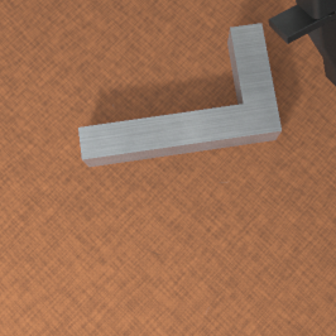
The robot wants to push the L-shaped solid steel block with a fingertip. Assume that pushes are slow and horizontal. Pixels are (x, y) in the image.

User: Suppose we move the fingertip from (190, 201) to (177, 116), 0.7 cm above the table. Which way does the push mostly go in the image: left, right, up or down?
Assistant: up

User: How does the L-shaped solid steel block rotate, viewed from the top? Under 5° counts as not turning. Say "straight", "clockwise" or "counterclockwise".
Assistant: clockwise
